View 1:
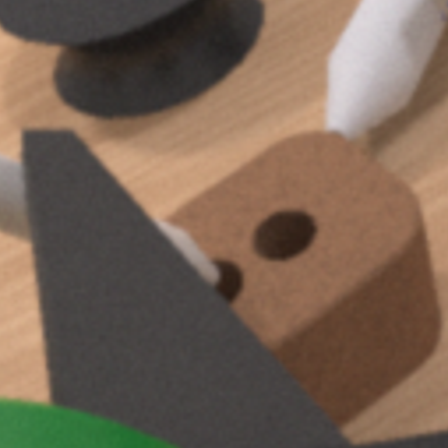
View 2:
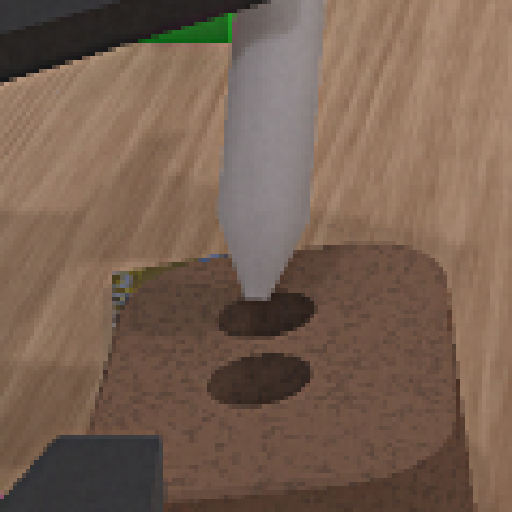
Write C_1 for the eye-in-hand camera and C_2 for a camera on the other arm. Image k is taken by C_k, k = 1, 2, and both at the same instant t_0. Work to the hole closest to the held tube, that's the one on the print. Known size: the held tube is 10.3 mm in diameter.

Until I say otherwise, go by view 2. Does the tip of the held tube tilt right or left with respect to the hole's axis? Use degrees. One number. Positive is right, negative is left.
-14

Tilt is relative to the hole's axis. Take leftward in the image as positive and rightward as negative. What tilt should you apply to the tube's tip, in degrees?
-14°

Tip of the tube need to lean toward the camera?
No

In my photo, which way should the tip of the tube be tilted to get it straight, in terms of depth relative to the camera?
Away from the camera

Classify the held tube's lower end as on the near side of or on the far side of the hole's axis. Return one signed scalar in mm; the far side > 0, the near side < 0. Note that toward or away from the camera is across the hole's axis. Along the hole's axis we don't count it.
-1

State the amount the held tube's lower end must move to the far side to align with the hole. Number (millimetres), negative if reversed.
1

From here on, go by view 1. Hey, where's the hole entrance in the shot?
(210, 286)

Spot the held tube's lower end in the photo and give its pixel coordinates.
(213, 277)

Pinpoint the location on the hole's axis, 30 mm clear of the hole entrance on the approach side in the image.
(152, 158)

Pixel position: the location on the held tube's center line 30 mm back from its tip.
(57, 216)

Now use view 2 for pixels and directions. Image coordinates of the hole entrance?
(266, 314)

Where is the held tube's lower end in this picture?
(256, 300)

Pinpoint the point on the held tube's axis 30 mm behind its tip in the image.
(277, 36)

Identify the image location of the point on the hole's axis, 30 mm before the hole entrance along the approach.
(226, 63)

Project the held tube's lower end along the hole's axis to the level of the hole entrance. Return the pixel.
(259, 318)

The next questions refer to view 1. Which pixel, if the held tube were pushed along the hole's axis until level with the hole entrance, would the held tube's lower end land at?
(217, 286)

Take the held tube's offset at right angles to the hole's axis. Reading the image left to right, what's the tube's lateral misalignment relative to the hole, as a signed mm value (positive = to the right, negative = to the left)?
+1 mm

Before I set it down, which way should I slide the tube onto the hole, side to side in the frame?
Left
